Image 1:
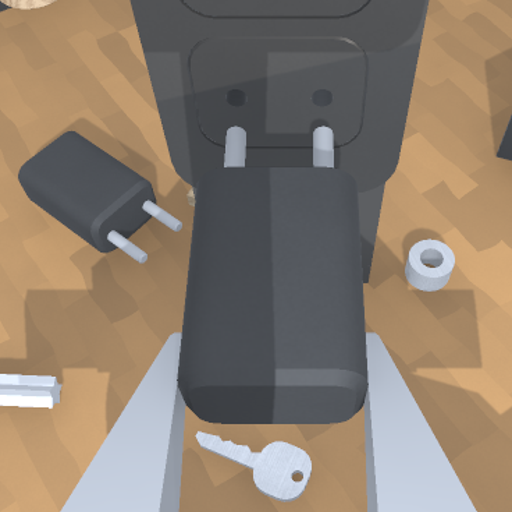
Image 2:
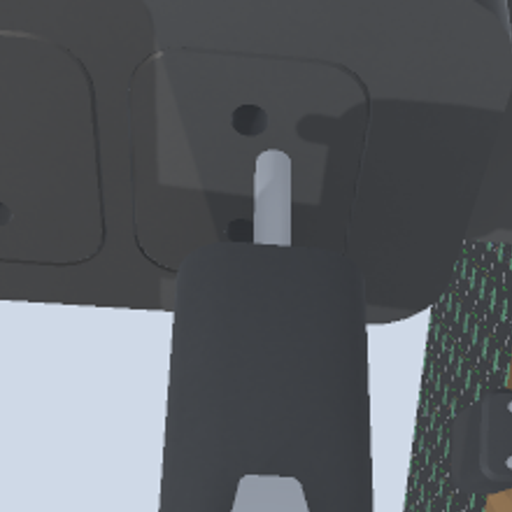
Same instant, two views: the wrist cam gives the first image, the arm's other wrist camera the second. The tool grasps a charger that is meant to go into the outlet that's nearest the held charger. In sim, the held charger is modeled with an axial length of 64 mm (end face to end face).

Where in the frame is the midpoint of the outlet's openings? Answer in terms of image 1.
(279, 98)
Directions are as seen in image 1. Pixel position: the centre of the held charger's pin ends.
(279, 132)
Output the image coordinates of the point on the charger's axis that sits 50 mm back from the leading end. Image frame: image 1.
(275, 333)
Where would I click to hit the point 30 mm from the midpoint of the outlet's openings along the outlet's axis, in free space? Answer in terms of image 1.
(276, 204)
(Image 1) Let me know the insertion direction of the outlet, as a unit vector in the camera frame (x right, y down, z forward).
[0.00, -0.88, 0.47]
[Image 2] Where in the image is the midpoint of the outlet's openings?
(245, 179)
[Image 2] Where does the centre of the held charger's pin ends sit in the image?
(268, 219)
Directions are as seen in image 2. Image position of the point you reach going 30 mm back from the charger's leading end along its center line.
(264, 405)
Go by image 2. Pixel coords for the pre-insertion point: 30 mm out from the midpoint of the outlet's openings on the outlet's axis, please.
(239, 356)
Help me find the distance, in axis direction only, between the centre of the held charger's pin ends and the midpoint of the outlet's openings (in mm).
7.1 mm
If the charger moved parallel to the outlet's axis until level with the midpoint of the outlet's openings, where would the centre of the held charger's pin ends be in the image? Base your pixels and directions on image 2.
(268, 180)
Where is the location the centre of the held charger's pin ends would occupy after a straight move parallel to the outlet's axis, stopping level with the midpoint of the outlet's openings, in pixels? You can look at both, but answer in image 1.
(280, 109)
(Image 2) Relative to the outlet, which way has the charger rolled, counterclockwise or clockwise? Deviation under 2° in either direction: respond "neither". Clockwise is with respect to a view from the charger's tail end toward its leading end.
neither
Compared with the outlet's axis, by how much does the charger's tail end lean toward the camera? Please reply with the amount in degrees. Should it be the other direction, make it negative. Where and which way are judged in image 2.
0
